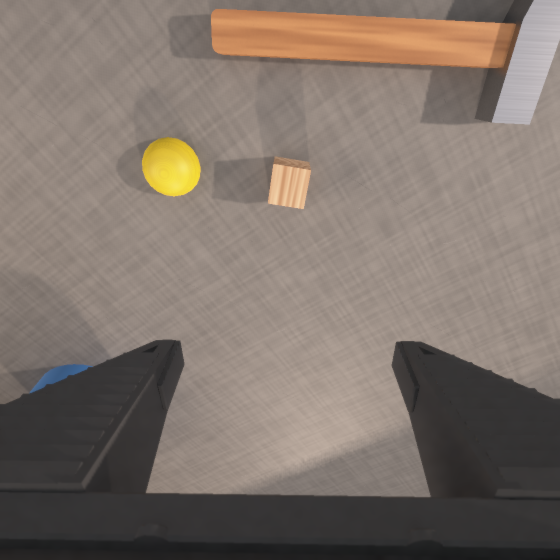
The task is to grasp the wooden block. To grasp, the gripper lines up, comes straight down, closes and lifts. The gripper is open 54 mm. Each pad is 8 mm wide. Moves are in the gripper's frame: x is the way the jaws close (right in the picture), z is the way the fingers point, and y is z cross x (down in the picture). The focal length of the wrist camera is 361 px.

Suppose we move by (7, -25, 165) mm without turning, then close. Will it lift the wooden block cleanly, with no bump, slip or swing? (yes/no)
no

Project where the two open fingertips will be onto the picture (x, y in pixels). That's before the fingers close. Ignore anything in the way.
(256, 145) and (343, 144)

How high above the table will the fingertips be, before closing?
15 mm
